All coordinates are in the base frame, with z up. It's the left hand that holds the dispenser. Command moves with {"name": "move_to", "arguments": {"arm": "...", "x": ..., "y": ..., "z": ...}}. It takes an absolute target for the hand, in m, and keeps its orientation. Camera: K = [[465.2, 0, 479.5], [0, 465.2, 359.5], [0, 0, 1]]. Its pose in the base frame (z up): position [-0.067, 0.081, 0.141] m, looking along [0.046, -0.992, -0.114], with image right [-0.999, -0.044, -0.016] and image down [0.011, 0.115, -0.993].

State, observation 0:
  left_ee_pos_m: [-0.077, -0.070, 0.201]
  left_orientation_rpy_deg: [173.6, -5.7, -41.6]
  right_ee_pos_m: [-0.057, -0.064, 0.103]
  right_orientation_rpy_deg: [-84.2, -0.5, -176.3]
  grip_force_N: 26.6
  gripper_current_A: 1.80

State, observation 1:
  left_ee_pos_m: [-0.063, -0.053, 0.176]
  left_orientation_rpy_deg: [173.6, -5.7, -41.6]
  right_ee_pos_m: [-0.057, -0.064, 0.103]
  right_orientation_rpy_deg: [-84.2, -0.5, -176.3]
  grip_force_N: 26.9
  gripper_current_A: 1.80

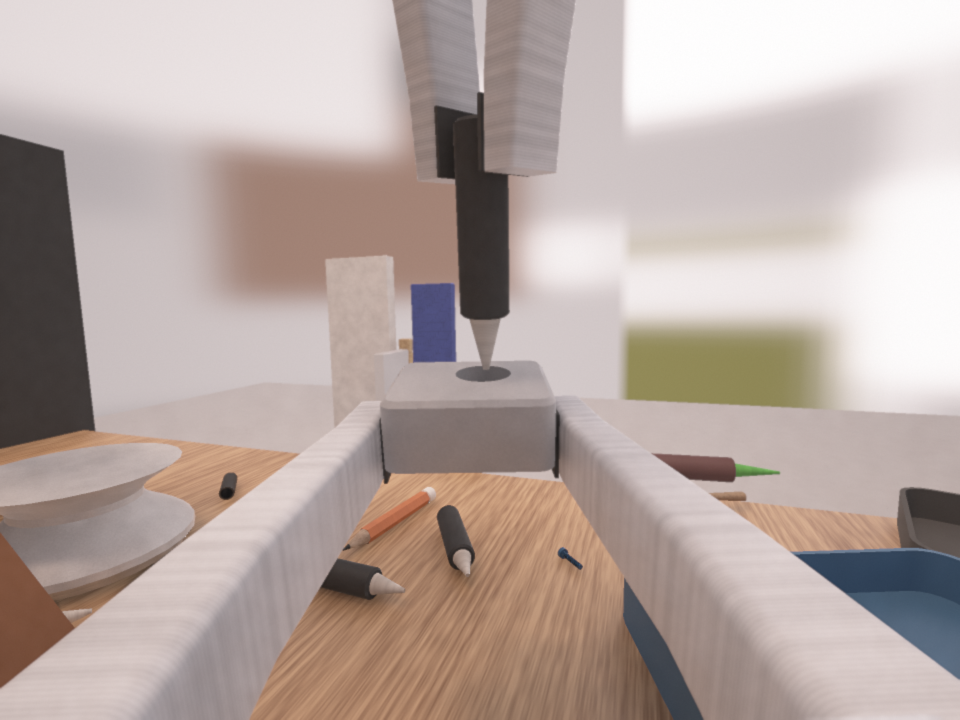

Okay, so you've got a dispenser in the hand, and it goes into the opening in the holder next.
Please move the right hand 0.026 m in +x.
{"name": "move_to", "arguments": {"arm": "right", "x": -0.031, "y": -0.064, "z": 0.103}}
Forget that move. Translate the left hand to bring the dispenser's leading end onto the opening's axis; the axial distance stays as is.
{"name": "move_to", "arguments": {"arm": "left", "x": -0.062, "y": -0.055, "z": 0.176}}
